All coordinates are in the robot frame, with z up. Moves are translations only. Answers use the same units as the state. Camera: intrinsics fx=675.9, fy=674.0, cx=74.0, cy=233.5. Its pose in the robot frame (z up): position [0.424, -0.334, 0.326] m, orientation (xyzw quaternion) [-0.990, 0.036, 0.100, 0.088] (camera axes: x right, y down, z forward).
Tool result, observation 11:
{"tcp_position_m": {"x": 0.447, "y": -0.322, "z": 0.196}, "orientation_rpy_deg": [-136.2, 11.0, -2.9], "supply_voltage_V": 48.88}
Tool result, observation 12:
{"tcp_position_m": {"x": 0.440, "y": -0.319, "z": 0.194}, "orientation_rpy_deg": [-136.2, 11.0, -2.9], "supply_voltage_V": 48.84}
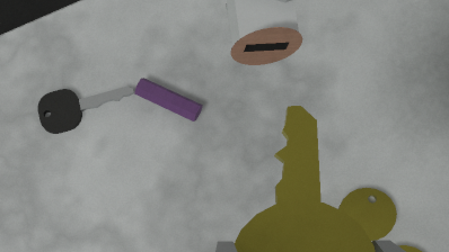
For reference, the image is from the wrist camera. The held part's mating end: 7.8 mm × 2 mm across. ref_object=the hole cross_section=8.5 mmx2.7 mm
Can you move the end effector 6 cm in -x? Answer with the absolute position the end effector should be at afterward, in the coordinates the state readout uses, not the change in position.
{"x": 0.380, "y": -0.319, "z": 0.194}
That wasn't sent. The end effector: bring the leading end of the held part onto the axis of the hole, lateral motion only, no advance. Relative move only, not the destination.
{"x": -0.003, "y": 0.000, "z": -0.001}
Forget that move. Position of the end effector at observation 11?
{"x": 0.447, "y": -0.322, "z": 0.196}
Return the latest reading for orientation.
[-136.2, 11.0, -2.9]
